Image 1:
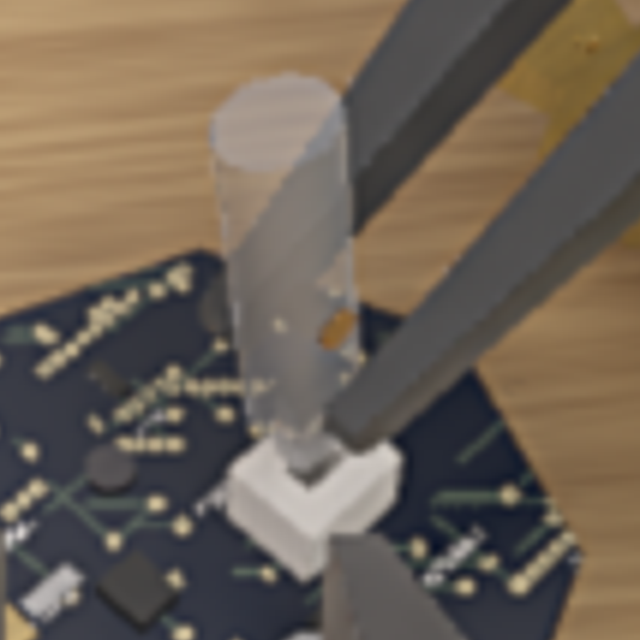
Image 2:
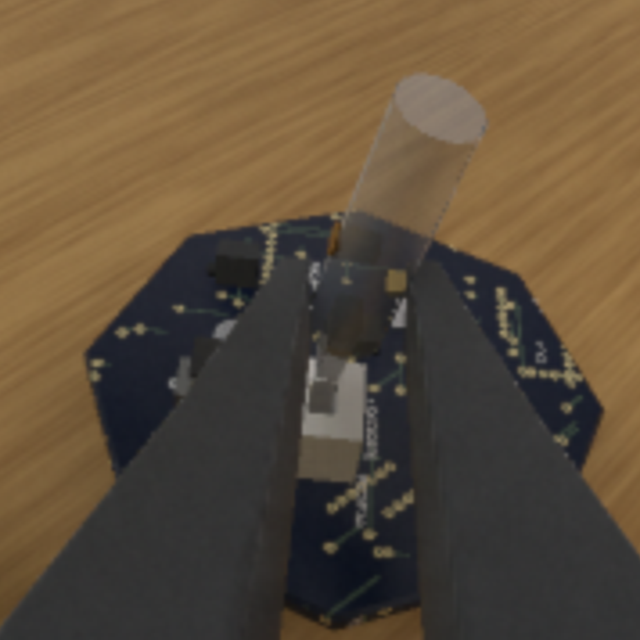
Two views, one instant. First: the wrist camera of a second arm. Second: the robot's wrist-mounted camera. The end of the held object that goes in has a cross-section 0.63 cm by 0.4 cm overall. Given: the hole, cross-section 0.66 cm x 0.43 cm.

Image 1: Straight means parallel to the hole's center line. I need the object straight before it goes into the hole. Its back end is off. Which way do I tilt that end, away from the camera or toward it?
Toward the camera.

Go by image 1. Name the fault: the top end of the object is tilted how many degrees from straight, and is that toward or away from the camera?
7 degrees away from the camera

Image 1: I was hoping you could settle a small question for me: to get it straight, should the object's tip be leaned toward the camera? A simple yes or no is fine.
No

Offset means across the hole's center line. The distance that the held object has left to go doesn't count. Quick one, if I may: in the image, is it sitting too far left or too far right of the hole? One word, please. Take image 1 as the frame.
left

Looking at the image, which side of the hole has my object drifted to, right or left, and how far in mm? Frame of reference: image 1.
Left, 1.0 mm

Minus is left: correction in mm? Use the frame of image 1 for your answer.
1.0 mm

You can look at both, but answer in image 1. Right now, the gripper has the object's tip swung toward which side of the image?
Right

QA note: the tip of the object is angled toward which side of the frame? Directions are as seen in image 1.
Right

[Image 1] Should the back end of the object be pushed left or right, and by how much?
Right, 7°

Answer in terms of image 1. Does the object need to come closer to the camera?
No.
